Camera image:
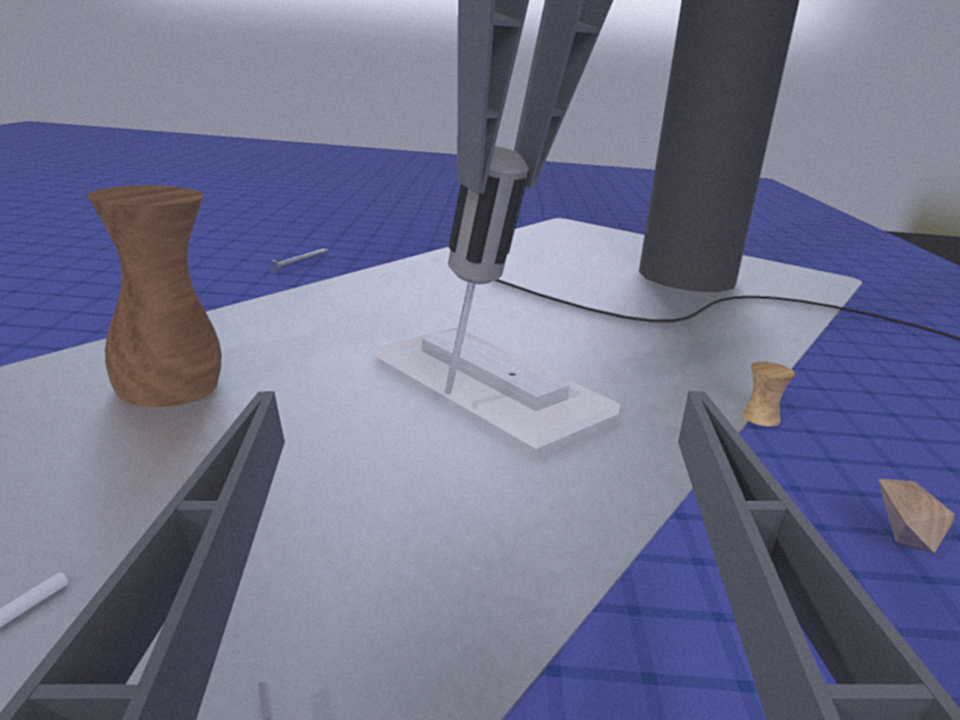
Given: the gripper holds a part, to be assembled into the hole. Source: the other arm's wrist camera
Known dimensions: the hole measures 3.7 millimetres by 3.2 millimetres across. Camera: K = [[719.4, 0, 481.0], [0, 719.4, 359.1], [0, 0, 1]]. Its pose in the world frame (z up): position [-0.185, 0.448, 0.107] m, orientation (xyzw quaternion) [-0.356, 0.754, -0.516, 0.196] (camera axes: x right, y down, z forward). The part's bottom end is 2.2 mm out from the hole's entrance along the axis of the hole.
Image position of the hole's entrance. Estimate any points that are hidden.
x=512, y=374

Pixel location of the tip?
x=447, y=392

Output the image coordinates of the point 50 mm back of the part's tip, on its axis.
x=471, y=287

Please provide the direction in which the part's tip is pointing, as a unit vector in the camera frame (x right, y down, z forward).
[-0.20, 0.82, 0.54]

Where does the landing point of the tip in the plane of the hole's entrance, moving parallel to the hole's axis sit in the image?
x=447, y=397

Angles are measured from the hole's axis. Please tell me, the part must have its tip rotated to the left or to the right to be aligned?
To the right.

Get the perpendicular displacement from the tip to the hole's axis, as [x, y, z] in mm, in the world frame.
[1.9, -39.6, 0.0]

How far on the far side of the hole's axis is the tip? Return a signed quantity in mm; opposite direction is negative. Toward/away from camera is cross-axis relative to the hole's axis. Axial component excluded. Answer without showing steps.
-29

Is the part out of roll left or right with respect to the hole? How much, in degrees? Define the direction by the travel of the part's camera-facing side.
Hard to tell from this view: probably between 52° left and 10° right. A closer look or another angle would help.

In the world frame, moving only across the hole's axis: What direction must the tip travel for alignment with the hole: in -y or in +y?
-y

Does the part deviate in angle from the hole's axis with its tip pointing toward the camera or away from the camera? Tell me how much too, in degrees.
Away, 10°

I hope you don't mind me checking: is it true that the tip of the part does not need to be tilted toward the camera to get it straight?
No
